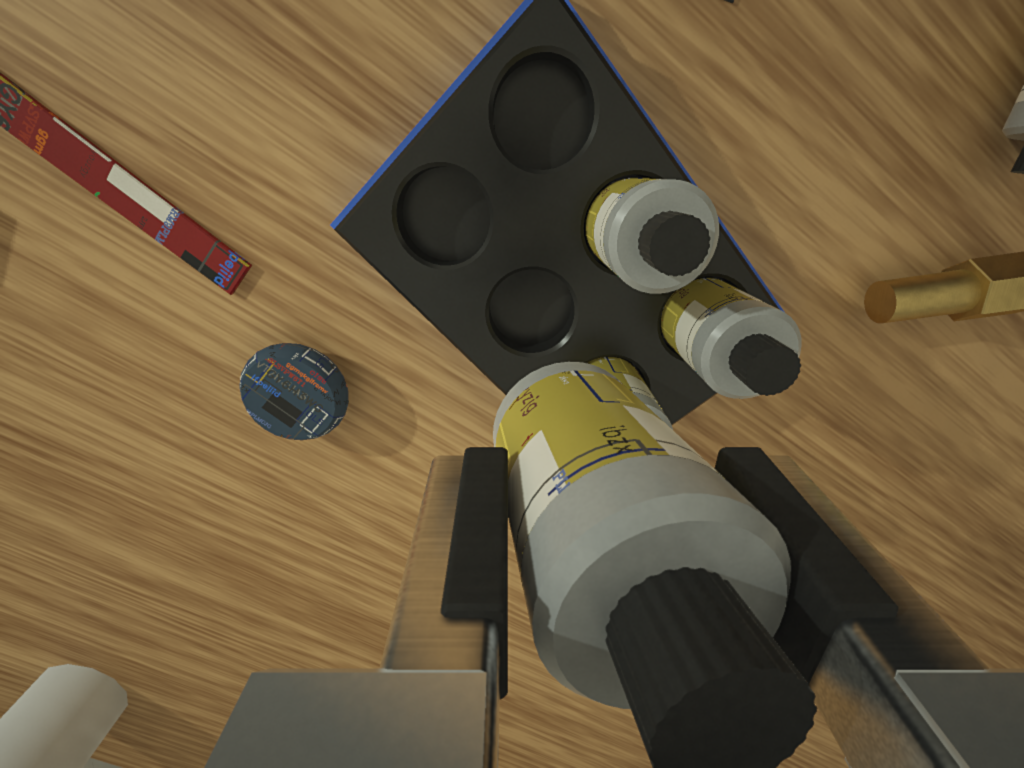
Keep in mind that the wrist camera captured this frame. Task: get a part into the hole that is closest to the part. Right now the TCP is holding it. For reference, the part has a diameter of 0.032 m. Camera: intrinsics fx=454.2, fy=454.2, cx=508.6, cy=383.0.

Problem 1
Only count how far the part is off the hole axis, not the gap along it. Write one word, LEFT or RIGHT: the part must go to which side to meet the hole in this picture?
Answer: LEFT

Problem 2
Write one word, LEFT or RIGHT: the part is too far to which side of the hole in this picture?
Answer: RIGHT

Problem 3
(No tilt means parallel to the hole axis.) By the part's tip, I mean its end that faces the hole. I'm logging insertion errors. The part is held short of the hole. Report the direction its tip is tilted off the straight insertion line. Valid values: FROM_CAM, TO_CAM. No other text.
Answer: FROM_CAM

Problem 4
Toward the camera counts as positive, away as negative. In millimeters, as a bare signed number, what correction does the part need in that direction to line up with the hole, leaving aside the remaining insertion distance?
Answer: 1.4

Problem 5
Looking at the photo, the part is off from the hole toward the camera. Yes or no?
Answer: No

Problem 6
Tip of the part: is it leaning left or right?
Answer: Left.

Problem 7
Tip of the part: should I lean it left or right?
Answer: Right.

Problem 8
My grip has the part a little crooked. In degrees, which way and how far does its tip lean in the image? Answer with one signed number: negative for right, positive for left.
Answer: 8°
